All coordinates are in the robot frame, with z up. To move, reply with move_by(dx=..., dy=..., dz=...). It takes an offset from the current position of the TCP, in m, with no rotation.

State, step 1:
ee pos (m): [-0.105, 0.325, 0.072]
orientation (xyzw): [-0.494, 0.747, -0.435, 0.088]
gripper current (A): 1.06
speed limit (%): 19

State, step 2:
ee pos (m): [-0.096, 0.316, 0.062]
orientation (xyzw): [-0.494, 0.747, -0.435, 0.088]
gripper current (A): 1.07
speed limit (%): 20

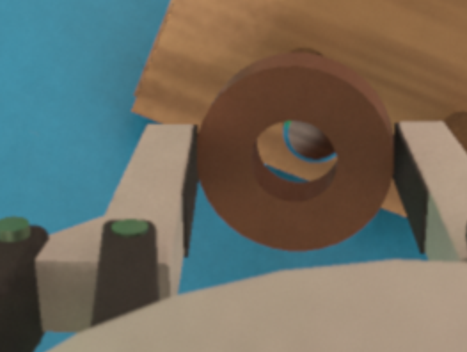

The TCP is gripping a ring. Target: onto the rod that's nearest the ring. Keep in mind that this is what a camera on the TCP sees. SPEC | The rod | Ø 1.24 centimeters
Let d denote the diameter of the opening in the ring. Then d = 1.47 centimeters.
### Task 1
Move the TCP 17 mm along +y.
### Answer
move_by(dx=0.000, dy=0.017, dz=0.000)
